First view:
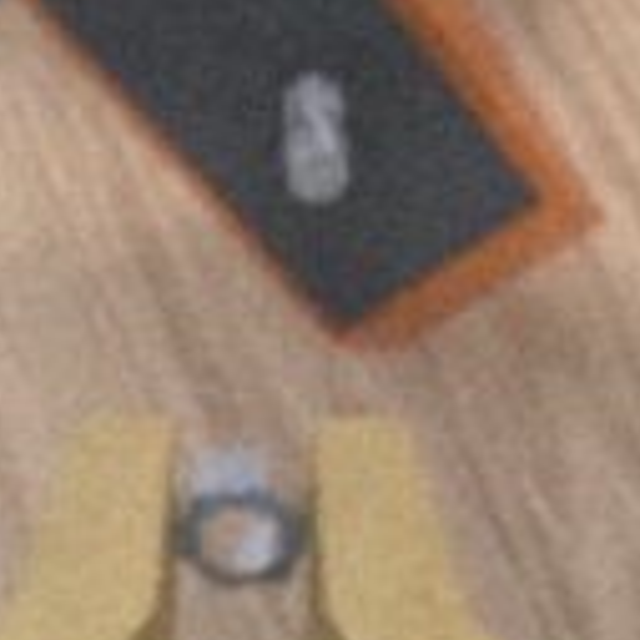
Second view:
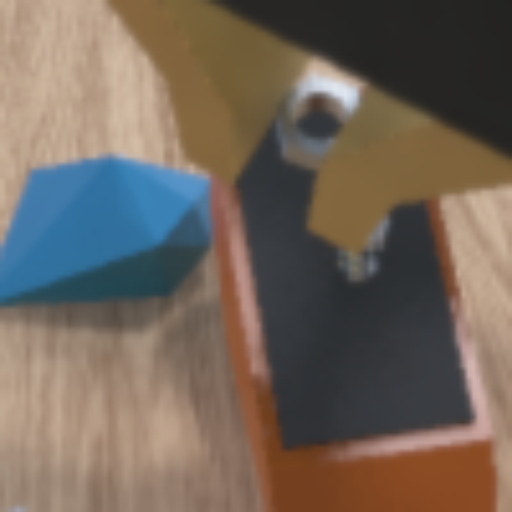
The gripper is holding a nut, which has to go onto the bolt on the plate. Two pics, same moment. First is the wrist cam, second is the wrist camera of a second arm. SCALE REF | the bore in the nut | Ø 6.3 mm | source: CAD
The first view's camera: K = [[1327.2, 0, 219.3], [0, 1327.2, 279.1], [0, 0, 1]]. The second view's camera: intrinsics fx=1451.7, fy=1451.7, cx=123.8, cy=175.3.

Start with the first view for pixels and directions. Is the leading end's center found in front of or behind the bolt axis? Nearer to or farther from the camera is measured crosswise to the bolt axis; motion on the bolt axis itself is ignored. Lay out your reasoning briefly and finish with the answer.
The first view: leading end at (243, 495), bolt at (317, 175)
The second view: leading end at (318, 133), bolt at (367, 222)
Let g be the gap along the axis, d the offset away from the first view's camera, and s the offset to the right in the first view
s ≈ -6.8 mm
In the first view it looks 24.4 mm out along the axis: 0.45 g + 0.89 d + 0.05 s = 24.4
In the second view it looks 8.9 mm out along the axis: 0.36 g - 0.91 d - 0.21 s = 8.9
Solving: g = 40.0 mm, d = 7.6 mm
Answer: Behind
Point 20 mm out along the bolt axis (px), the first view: (323, 278)
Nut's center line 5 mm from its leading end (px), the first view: (240, 539)
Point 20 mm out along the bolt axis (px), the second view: (381, 170)
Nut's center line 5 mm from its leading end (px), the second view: (320, 116)
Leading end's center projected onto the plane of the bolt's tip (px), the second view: (302, 244)
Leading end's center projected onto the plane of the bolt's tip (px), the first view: (251, 242)
